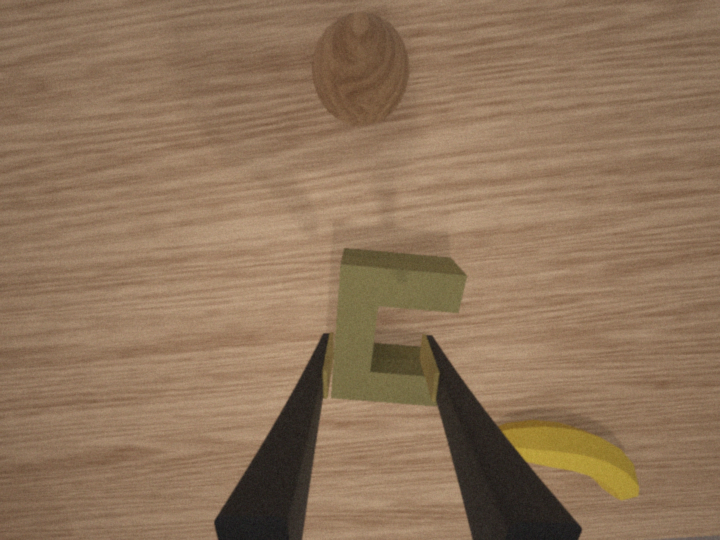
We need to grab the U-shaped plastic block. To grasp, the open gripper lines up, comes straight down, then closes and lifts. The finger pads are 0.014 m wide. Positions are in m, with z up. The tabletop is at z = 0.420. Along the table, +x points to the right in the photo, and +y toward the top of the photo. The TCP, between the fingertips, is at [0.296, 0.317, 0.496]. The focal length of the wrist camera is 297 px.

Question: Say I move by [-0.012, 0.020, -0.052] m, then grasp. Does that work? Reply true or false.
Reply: false

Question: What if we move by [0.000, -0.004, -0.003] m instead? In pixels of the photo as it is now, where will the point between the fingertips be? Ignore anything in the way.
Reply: [376, 349]

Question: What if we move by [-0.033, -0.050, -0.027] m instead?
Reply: [319, 388]

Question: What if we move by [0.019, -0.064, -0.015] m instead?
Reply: [406, 421]

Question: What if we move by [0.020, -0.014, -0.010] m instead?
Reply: [413, 357]

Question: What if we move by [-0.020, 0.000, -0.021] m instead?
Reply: [337, 322]

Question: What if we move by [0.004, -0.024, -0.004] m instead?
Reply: [383, 380]

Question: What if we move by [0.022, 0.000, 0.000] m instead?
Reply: [423, 344]

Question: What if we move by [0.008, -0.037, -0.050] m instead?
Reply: [384, 347]
